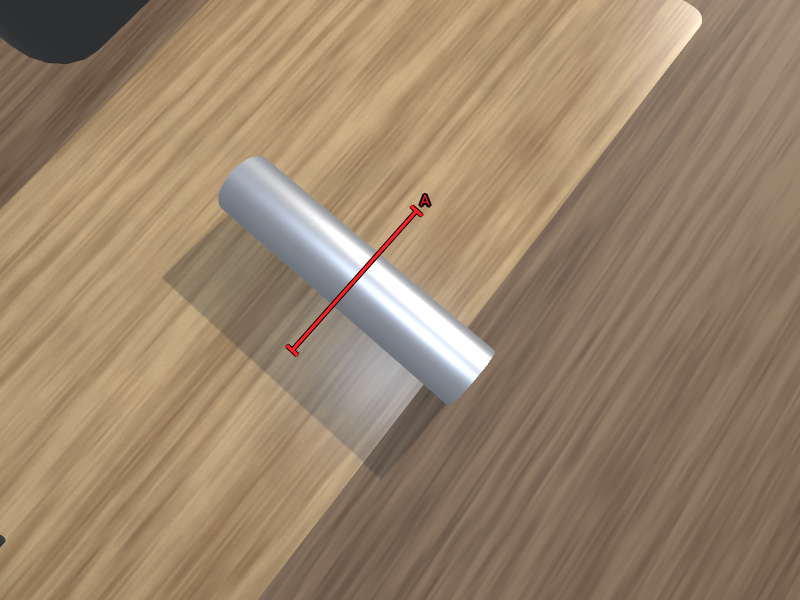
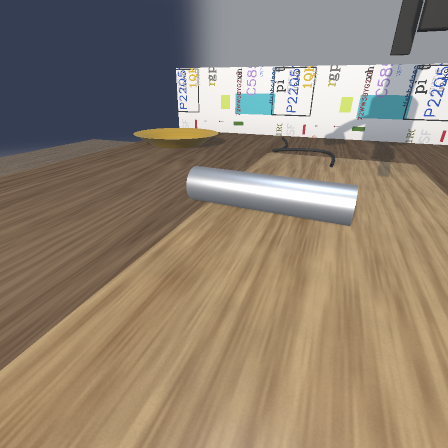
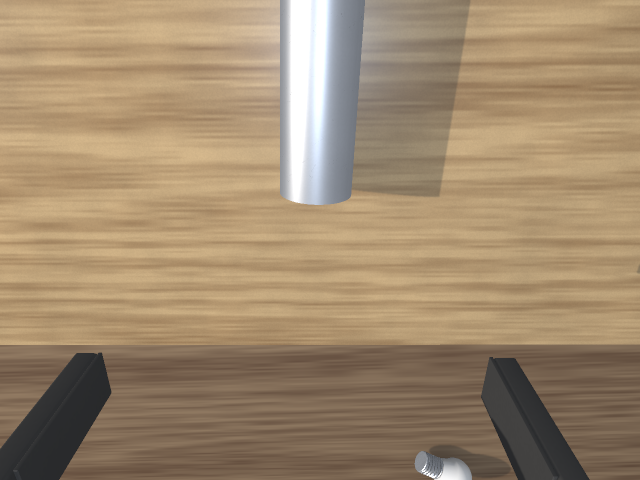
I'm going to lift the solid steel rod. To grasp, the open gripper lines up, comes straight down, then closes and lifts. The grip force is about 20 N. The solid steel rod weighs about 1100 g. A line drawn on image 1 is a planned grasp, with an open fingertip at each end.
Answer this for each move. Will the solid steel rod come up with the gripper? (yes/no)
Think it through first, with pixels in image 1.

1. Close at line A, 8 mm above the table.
Open fingertips: (292, 350) and (416, 210)
Way in: clear.
The fingers overlap it by 26 mm from their tips.
Width at the pads: 34 mm
Once gripped, the pads press on it head-on.
Weight: about 1100 g
Center of mass: (353, 277), 1 mm horizontally from the middle of where it's gripped
The pads can hold that.
Answer: yes
